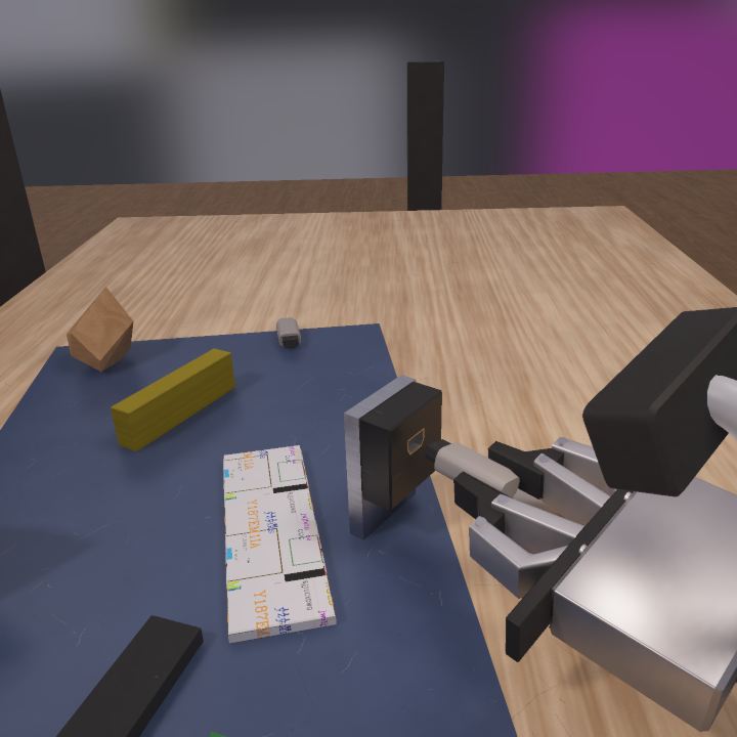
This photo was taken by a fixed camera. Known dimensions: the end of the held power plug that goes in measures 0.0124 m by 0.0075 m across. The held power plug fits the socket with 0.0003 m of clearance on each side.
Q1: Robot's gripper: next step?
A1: Tilt the held power plug's rear end 6.6 degrees up in the image and 3.7 degrees farther from the camera, pivoting on its tip. Twist it 11.2 degrees counterclockwise, as seen from its rear end. Shift the held power plug 2 mm farther from the camera. Then guide it straight in.
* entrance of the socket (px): (415, 442)
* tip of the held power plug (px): (432, 448)
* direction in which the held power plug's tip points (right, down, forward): [-0.71, -0.34, 0.61]
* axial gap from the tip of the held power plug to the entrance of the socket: 11 mm
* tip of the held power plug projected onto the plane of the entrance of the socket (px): (413, 441)
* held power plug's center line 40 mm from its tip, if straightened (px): (509, 477)
